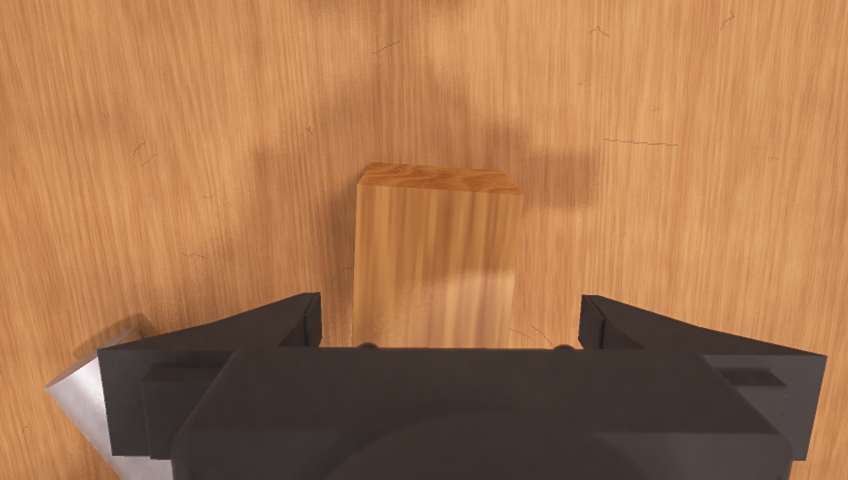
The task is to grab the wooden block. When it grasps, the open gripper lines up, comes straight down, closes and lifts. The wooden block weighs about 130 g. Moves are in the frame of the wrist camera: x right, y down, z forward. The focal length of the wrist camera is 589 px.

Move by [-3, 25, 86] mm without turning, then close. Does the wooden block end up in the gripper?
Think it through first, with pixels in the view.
Open fingertips: [351, 348] and [516, 349]
Their height above the table: 31 mm
Way in: clear.
The fingers overlap it by 25 mm from their tips.
Width at the pads: 55 mm
Once gripped, the pads press on it head-on.
Weight: about 130 g
Center of mass: [432, 265], 34 mm horizontally from the middle of where it's gripped
The pads can hold that.
Answer: Yes.

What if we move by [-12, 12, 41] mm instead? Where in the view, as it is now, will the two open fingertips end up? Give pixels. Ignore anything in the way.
[307, 334] and [510, 336]

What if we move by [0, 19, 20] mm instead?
[333, 370] and [561, 372]
